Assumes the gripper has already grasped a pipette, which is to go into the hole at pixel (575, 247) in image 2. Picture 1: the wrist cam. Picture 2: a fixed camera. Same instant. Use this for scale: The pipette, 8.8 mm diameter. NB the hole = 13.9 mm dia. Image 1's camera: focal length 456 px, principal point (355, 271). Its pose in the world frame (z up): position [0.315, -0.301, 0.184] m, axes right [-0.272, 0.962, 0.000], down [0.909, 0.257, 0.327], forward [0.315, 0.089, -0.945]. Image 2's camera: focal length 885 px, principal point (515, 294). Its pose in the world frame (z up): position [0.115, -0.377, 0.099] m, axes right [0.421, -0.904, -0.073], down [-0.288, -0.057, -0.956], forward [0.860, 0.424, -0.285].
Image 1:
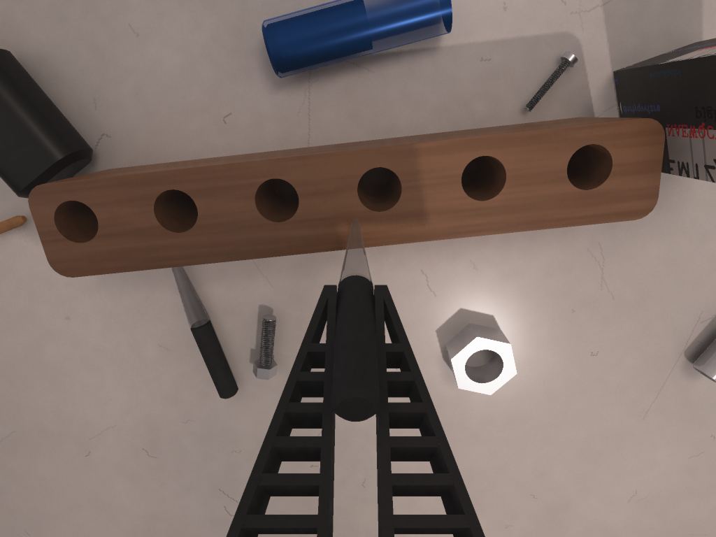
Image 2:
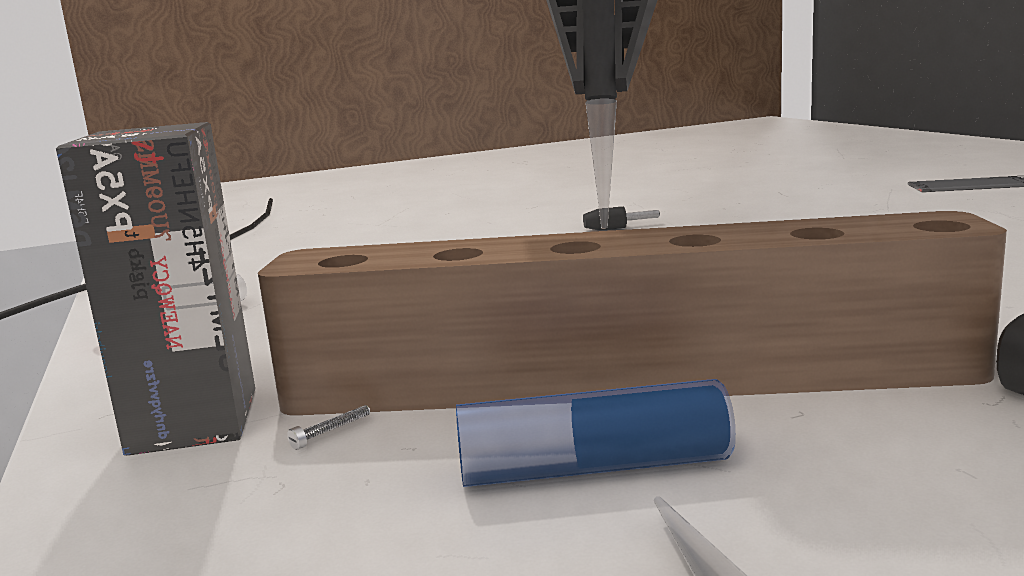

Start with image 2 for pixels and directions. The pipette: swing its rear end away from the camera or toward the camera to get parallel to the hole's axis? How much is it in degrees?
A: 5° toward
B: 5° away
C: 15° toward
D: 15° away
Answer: C
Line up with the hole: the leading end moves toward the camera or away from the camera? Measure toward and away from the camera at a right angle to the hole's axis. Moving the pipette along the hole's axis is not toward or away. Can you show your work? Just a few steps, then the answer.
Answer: Leading end at (604, 228), hole at (575, 247)
Gap along the axis ≈ 3.1 mm
Pushed straight in, it lands at (604, 238)
Its miss has a component of 7.0 px away from the camera
Scale that way ≈ 0.84 px/mm
Offset = 7.0 / 0.84 = 8.3 mm
Answer: Toward
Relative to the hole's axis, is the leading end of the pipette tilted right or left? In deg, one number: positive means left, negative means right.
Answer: +1
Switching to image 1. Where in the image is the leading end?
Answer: (355, 220)
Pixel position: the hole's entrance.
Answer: (379, 189)
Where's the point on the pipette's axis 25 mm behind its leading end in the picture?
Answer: (355, 264)
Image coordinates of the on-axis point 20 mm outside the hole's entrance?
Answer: (383, 201)
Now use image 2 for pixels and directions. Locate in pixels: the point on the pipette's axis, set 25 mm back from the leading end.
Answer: (602, 139)
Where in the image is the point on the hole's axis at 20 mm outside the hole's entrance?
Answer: (571, 175)
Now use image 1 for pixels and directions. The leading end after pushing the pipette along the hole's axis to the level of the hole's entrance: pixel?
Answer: (355, 218)
